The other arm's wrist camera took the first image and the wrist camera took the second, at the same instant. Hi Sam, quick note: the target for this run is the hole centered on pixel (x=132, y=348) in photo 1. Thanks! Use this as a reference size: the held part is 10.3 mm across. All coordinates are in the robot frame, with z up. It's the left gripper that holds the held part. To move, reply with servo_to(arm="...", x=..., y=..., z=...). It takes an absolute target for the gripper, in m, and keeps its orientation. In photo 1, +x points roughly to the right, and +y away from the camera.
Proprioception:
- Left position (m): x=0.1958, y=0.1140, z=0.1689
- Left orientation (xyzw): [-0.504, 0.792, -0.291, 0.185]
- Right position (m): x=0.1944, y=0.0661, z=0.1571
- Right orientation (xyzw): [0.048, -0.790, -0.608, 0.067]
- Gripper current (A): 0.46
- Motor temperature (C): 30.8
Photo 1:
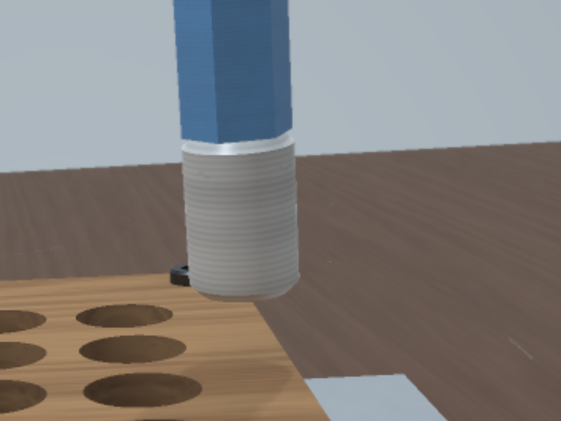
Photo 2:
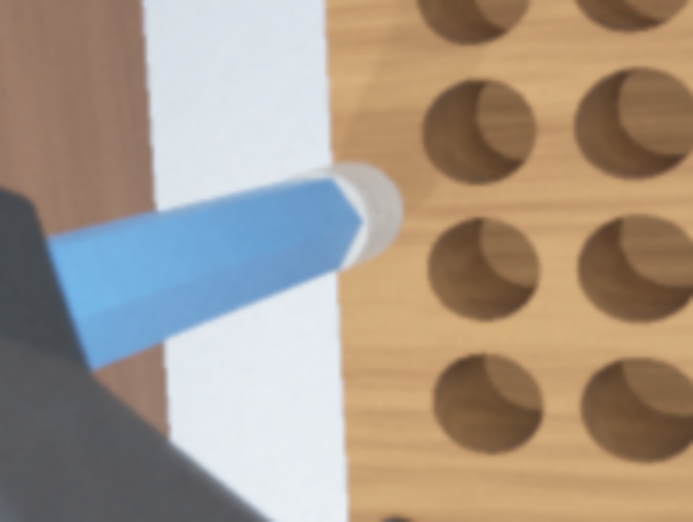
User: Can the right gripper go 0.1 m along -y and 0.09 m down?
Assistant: servo_to(arm="right", x=0.1944, y=-0.0339, z=0.0671)
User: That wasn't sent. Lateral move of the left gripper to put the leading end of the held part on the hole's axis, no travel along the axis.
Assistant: servo_to(arm="left", x=0.1843, y=0.1195, z=0.1689)
